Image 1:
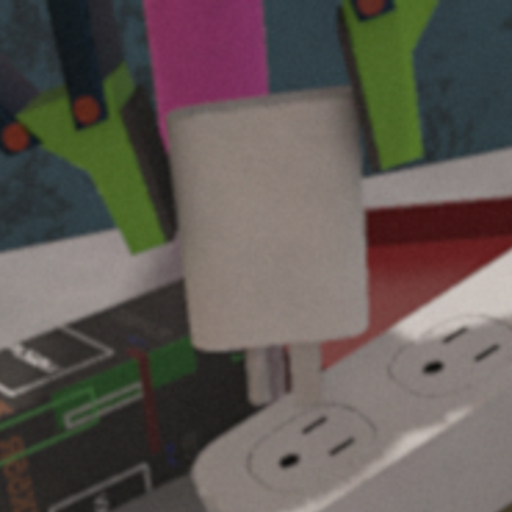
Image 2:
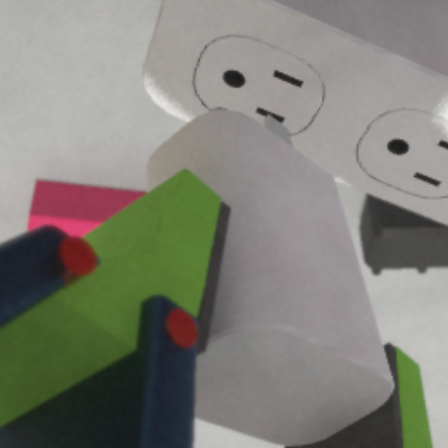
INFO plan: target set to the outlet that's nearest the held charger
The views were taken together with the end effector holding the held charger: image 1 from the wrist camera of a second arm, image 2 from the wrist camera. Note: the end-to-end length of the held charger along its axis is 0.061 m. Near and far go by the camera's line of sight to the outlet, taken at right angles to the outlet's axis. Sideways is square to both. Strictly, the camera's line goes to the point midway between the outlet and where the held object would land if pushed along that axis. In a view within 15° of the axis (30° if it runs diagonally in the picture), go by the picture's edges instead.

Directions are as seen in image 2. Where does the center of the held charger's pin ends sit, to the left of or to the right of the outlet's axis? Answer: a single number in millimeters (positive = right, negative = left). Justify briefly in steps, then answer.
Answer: Tip at [237, 128], outlet at [258, 88]
Gap along the axis ≈ 14.5 mm
Pushed straight in, it lands at [254, 84]
Its miss has a component of 5.0 px left
Scale that way ≈ 4.42 px/mm
Offset = 5.0 / 4.42 = 1.1 mm
=> -1.1

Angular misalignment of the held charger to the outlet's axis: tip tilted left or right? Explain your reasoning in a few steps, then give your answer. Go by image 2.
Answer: Tip at [237, 128]
50 mm back along its center line: [271, 329]
If it were straight, that would be at [158, 336]
The difference has a component of 102.0 px right
At about 6.14 px/mm, that's 102.0 / 6.14 = 16.6 mm
Its back end leans asin(16.6 / 50) = 19° that way, so its tip points left
=> Left

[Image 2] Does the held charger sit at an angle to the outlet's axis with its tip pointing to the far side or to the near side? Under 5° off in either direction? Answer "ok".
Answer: Far side

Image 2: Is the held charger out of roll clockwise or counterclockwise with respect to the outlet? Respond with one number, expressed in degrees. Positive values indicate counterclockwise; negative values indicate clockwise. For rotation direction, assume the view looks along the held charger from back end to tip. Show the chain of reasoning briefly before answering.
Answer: Across its tip, its midline runs from [214, 146] to [262, 108]
Matched to the outlet, that would run from [228, 152] to [248, 102]
So it's rolled about 29° clockwise
=> -29
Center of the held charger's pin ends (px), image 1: [286, 399]
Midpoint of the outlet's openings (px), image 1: [310, 447]
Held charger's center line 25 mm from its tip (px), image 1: [276, 286]
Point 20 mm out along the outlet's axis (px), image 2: [235, 150]
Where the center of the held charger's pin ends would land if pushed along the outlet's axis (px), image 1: [304, 448]
